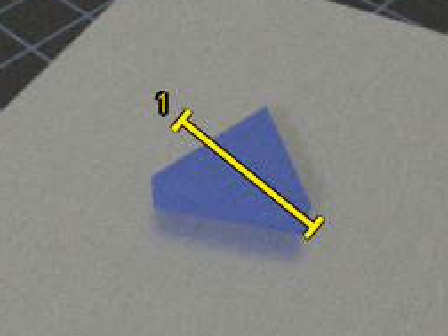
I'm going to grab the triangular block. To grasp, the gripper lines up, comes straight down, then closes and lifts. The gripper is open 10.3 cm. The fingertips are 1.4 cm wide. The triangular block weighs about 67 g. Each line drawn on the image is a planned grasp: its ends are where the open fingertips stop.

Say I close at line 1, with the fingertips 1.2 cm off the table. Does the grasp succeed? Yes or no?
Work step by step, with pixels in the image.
Open fingertips: (181, 120) and (313, 227)
Way in: clear.
The fingers overlap it by 1.5 cm from their tips.
Width at the pads: 6.5 cm
Once gripped, the pads press on it head-on.
Weight: about 67 g
Center of mass: (241, 175), 1.4 cm horizontally from the middle of where it's gripped
The pads can hold that.
Answer: Yes
